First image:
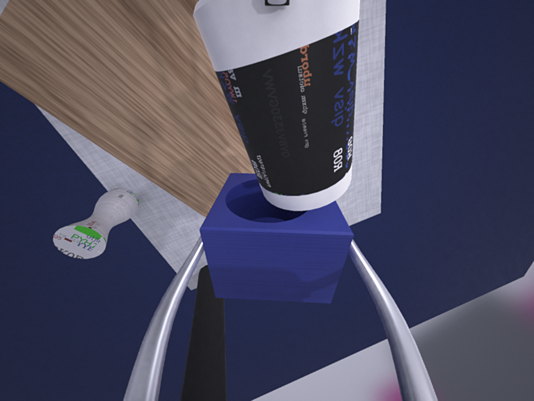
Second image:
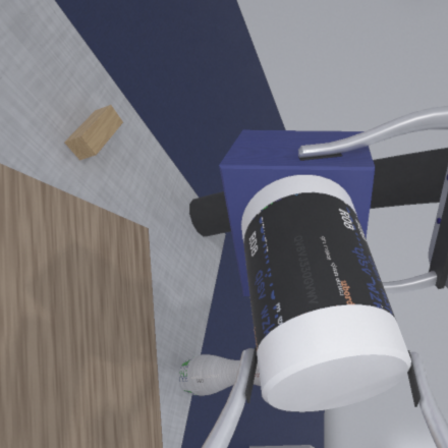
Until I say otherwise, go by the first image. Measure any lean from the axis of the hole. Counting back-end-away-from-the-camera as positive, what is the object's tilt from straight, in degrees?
-14 degrees
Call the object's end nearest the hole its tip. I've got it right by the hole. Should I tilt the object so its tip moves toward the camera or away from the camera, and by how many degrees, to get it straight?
Tip toward the camera, 14°
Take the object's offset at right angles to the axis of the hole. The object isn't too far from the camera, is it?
Yes, it is.
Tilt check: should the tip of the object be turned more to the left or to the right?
left
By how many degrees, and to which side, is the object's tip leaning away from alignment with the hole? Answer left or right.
15 degrees, right
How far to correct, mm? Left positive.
26 mm
